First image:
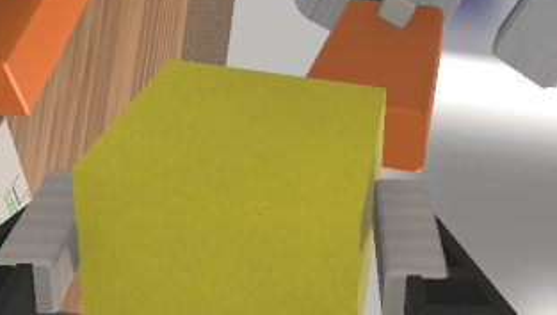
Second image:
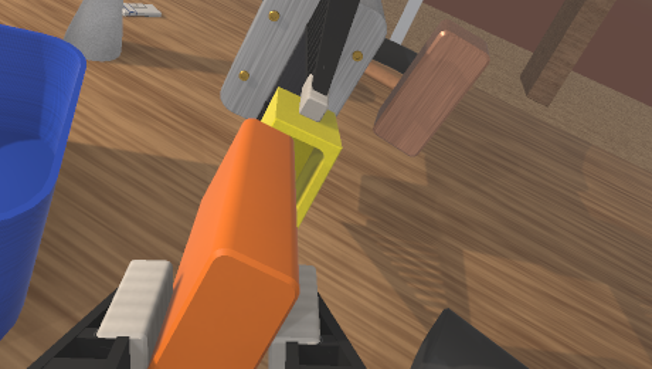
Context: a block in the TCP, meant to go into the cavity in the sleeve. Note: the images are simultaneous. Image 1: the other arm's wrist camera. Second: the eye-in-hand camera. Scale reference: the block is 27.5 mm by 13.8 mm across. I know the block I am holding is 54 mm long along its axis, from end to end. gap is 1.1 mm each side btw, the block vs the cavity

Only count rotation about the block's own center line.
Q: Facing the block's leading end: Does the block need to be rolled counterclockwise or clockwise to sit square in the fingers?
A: Clockwise
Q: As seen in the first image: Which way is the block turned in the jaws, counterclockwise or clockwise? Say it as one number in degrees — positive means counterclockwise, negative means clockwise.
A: 26
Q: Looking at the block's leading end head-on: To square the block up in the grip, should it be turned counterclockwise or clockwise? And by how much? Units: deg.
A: 26° clockwise
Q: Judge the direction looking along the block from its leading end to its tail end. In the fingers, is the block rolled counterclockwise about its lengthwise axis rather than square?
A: Yes
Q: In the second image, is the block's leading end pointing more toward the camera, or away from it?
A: Away
